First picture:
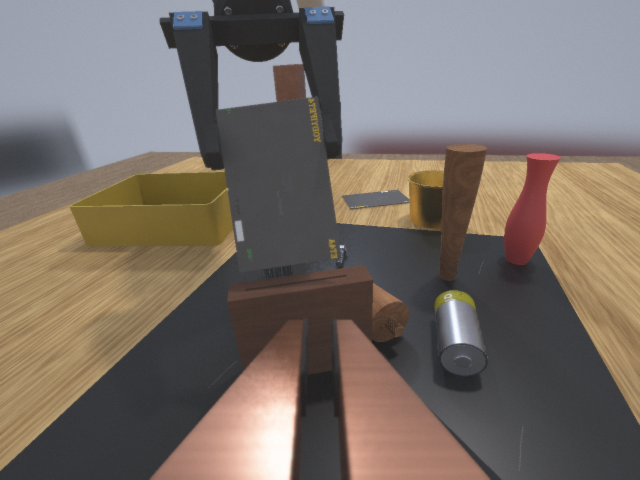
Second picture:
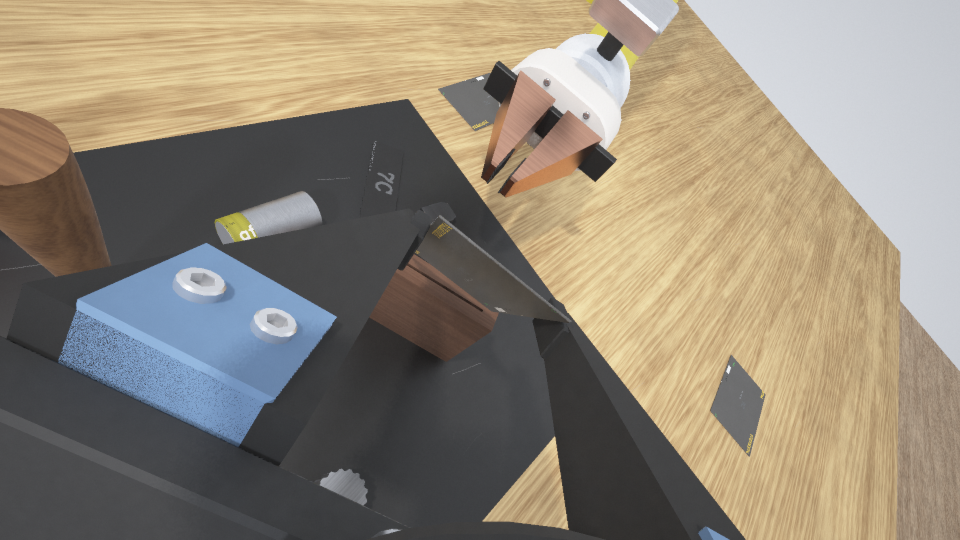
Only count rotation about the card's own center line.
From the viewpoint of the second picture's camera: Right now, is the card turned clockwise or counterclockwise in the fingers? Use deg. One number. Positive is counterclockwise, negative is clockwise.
-5

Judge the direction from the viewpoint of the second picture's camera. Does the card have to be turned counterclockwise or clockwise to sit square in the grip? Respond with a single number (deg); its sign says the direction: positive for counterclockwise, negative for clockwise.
5

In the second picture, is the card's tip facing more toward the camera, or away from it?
Away
